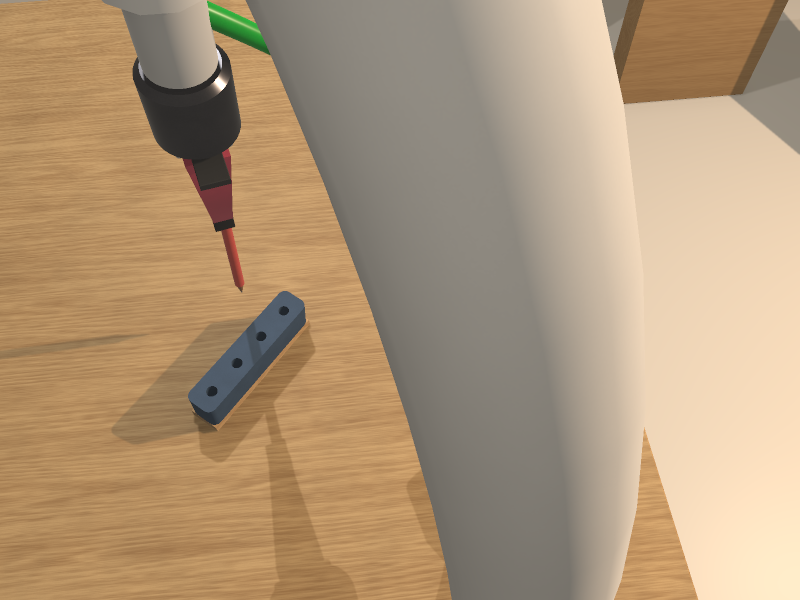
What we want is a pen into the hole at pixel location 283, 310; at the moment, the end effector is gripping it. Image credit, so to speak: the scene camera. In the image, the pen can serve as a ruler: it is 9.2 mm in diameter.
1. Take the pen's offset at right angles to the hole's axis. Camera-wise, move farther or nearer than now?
Nearer

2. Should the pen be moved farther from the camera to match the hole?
No

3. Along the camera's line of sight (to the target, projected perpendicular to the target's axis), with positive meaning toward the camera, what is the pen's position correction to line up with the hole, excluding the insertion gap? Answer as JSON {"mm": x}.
{"mm": 23.7}

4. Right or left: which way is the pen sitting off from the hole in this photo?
left
